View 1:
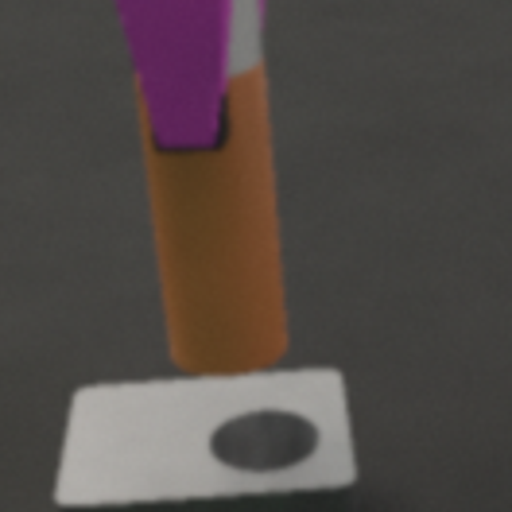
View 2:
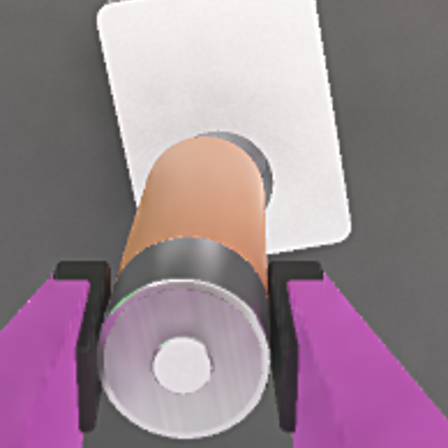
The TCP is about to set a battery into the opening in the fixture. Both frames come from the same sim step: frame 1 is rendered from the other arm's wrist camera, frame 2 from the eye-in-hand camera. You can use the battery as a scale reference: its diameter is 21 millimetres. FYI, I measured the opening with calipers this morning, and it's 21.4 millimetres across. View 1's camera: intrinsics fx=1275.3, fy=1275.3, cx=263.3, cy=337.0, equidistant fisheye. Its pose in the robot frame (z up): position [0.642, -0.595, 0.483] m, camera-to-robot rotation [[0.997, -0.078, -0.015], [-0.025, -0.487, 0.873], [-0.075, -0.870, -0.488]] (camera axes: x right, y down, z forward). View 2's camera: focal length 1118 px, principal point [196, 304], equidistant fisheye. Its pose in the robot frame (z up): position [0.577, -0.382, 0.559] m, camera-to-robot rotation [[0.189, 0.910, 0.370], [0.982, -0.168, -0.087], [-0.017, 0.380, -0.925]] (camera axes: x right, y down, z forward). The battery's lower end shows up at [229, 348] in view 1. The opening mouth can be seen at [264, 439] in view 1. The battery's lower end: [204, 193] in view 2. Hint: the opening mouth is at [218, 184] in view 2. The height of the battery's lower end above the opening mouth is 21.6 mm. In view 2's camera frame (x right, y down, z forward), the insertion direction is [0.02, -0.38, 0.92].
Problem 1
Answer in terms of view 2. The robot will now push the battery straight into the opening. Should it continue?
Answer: Not yet. Shift the battery 2.6 mm to the right and 4.5 mm away from the viewer. Then push it straight in.
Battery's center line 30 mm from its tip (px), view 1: [212, 198]
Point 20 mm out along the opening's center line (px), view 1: [256, 349]
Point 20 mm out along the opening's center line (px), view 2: [219, 214]
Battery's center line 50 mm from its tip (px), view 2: [190, 299]
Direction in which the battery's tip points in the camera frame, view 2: [0.04, -0.38, 0.92]
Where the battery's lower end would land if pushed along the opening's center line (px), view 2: [205, 161]
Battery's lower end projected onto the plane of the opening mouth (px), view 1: [239, 446]

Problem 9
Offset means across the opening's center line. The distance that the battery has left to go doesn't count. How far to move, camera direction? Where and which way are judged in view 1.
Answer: 1.5 mm away from the camera.
